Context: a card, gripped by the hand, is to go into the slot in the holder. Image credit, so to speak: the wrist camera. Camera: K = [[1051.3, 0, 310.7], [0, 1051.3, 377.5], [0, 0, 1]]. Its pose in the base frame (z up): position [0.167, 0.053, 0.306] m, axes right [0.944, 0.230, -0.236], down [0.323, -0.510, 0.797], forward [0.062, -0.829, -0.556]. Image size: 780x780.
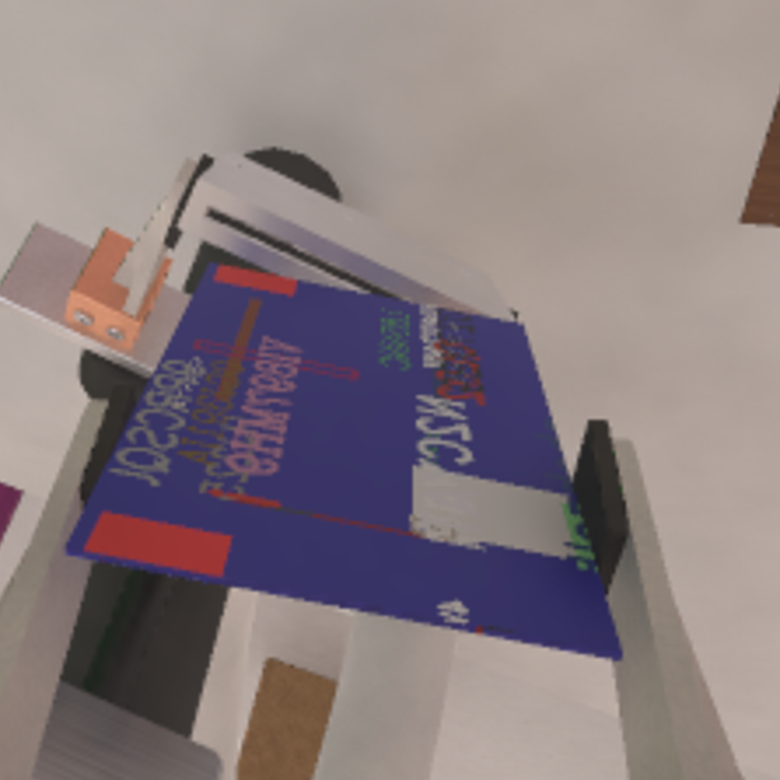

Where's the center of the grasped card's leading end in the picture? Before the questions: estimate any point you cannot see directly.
(366, 295)
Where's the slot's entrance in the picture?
(351, 280)
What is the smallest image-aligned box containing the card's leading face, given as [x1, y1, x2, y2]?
[217, 263, 515, 326]
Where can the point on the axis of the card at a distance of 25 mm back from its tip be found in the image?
(362, 353)
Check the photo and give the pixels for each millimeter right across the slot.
5.7
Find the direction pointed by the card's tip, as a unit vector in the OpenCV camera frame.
[0.07, -0.41, 0.91]
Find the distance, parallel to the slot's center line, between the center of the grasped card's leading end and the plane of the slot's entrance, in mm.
Can't tell exactly from nearly end-on: about 0 to 9 mm. A look from the side would help.
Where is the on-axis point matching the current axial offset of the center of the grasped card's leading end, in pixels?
(351, 287)
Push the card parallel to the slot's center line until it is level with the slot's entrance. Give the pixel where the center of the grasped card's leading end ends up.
(365, 287)
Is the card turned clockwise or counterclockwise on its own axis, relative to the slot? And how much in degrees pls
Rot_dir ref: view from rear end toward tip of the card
15 deg counterclockwise
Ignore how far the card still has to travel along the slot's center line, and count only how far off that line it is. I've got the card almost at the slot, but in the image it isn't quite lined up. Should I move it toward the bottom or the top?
top
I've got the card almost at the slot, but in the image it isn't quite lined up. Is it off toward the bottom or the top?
bottom
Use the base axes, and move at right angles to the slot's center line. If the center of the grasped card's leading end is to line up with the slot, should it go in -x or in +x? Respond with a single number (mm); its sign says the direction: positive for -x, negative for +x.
+2.8
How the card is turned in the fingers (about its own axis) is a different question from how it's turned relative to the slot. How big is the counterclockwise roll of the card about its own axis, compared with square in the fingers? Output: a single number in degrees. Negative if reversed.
-8
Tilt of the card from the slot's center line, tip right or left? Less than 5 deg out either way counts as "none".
none
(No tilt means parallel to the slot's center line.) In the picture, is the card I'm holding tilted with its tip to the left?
No
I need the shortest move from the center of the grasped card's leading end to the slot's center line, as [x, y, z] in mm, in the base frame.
[-2.8, 0.3, -0.3]
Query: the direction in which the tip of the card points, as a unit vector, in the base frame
[-0.01, -0.52, -0.85]
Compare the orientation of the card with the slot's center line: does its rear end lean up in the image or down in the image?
down
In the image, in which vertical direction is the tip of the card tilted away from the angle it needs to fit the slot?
Up
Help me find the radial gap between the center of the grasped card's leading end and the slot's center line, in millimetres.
2.8
